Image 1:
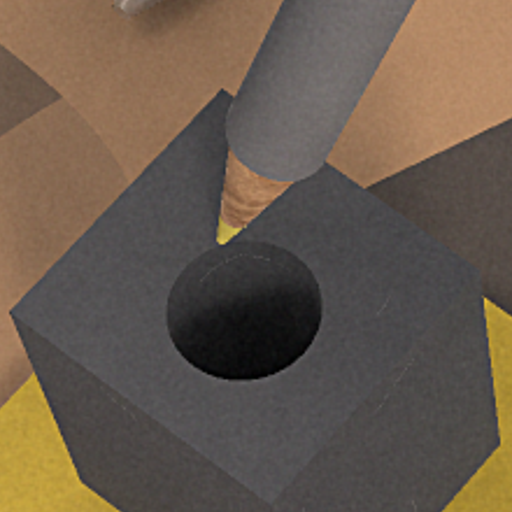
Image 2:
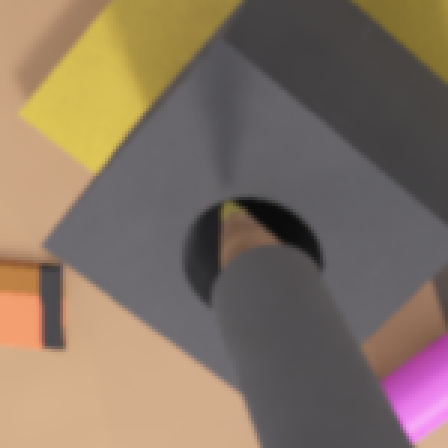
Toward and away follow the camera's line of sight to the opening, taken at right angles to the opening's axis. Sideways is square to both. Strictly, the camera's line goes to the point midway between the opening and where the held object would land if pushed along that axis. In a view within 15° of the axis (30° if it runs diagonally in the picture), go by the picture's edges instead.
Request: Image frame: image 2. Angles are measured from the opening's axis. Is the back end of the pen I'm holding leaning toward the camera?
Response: Yes.
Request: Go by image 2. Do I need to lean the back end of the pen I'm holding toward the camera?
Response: No.
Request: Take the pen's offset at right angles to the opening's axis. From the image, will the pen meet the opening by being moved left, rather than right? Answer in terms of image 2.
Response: No
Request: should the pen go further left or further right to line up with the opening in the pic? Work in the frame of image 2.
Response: further right
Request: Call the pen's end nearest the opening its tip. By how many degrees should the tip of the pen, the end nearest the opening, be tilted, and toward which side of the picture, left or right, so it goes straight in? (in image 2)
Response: 19° to the right
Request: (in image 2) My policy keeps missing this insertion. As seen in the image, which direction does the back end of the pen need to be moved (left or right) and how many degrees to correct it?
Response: Left, 19 degrees
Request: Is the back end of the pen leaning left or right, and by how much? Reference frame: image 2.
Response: Right, 19°
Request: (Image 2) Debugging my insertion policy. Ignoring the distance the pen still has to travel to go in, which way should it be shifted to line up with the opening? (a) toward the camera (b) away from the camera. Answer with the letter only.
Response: b
